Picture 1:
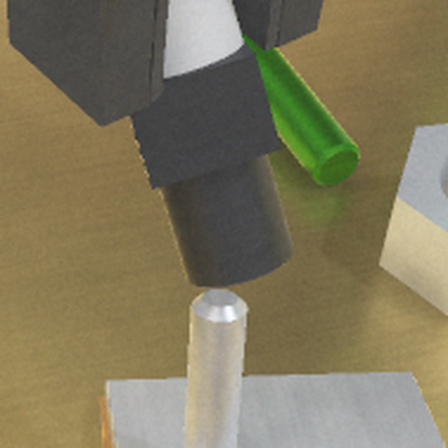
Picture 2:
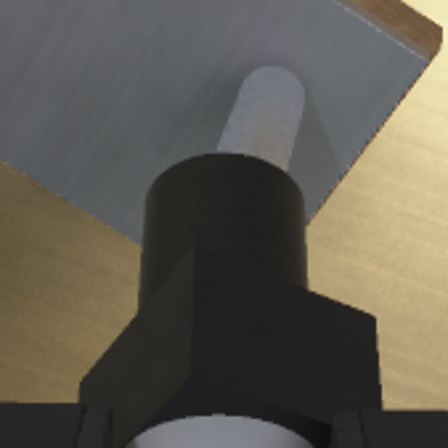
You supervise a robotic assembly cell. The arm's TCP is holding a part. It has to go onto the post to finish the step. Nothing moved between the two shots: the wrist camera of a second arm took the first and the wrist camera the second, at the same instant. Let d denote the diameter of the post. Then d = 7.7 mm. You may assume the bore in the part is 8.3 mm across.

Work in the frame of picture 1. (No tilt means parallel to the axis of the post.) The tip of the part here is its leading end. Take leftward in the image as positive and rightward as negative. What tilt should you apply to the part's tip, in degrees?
19°
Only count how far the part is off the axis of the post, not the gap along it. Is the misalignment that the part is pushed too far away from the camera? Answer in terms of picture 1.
No
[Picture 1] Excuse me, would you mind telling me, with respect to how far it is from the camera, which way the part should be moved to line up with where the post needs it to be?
Farther from the camera
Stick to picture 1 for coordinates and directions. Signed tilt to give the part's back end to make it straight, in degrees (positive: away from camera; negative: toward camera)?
-10°
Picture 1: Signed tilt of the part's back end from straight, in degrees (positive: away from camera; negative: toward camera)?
+10°
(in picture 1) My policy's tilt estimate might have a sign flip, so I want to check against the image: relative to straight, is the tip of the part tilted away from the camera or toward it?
The tip is tilted toward the camera.
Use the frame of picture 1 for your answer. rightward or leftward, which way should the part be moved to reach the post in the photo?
leftward
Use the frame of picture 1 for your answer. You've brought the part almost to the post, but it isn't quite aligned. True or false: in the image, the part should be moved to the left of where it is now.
True
